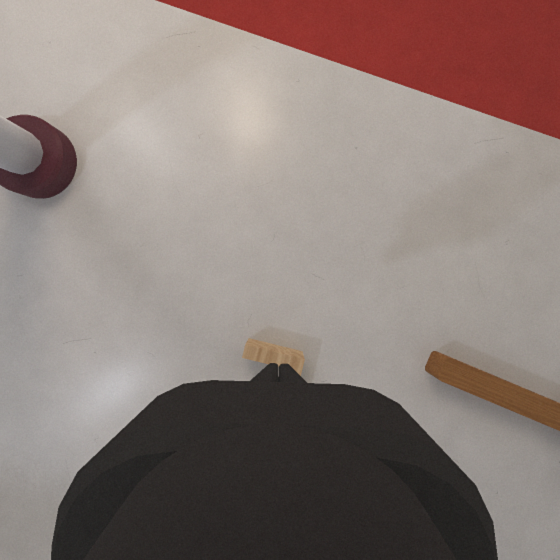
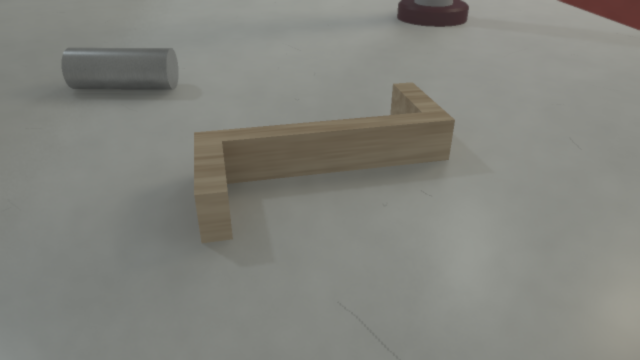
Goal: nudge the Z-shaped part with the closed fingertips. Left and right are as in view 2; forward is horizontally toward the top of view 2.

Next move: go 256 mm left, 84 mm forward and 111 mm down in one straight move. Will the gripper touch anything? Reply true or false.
true
